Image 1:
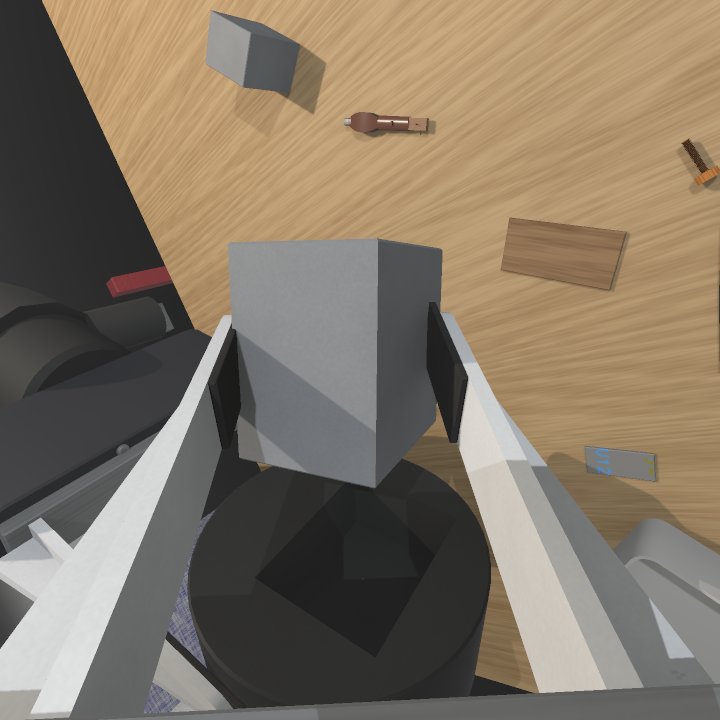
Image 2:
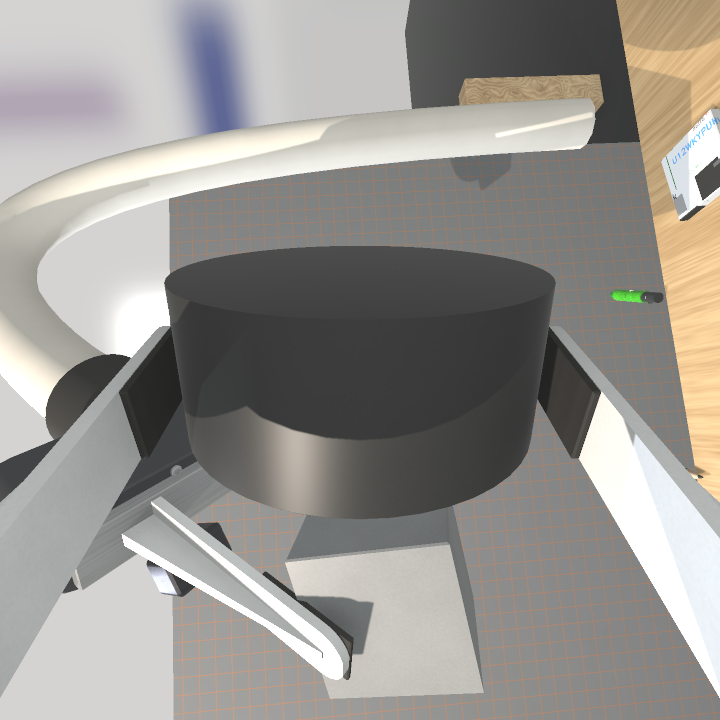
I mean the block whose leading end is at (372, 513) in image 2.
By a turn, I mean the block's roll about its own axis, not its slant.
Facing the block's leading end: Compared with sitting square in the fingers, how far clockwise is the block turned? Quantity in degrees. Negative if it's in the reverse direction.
-28
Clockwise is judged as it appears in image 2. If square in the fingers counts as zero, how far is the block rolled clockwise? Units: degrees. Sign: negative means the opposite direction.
-28
